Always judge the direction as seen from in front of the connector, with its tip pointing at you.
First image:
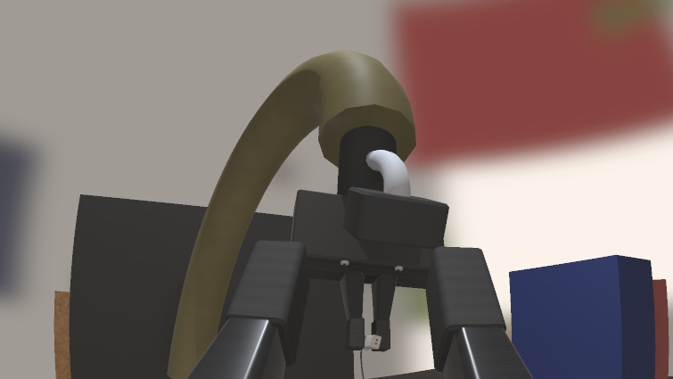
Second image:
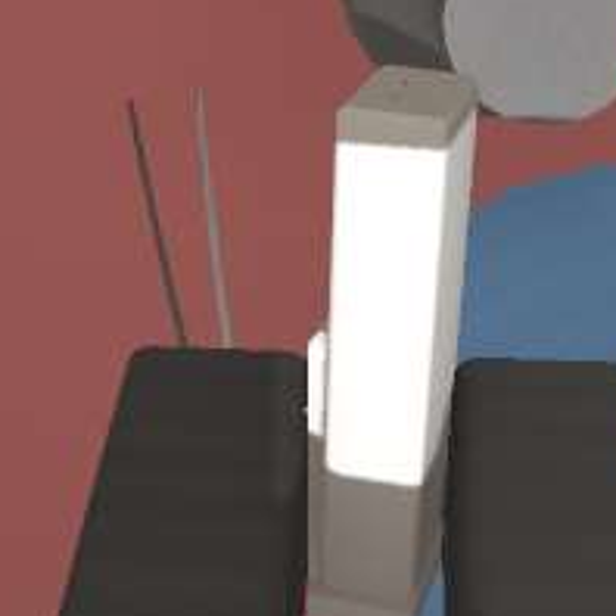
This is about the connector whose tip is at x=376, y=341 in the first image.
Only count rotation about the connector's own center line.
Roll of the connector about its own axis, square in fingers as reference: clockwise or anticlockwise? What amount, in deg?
Clockwise, 13.2°
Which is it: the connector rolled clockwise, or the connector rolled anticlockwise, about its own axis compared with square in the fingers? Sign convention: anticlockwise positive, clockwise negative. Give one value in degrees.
-13.2
